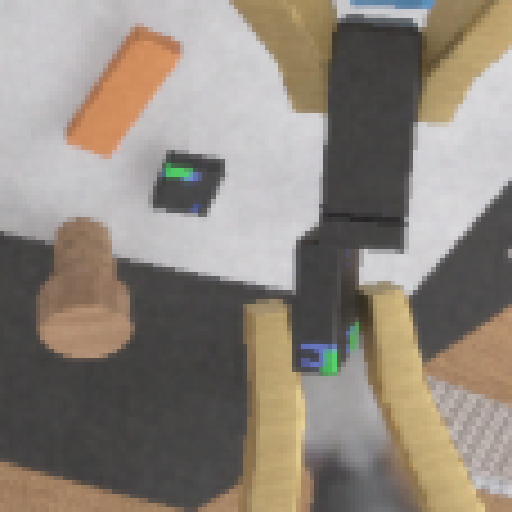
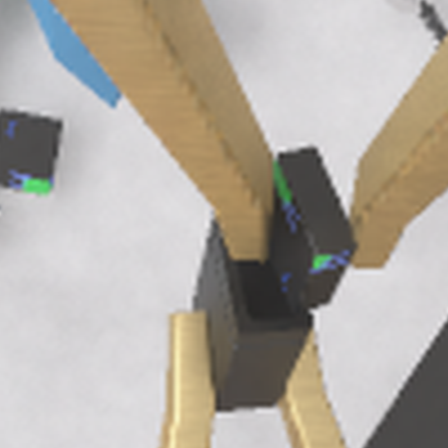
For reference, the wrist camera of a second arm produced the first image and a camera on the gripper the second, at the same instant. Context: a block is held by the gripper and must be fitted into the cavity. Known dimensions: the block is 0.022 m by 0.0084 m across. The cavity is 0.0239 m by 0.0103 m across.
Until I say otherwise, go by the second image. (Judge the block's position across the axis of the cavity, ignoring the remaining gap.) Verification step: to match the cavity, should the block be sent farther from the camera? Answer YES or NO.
NO
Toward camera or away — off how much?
3 mm away from the camera.
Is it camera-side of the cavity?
No.
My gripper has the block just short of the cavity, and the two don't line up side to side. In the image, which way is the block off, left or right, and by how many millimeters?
Right, 5 mm
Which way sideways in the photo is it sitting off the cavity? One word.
right
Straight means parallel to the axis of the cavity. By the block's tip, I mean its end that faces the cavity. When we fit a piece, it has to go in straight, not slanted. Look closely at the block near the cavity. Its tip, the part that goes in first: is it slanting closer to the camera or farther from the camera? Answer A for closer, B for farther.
B
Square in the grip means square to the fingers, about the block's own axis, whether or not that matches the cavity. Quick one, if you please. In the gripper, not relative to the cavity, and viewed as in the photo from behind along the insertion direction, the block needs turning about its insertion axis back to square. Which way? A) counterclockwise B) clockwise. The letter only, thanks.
B
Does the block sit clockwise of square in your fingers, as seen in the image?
No
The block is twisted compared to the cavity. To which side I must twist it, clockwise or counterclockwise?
Clockwise
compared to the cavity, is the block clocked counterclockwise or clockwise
counterclockwise
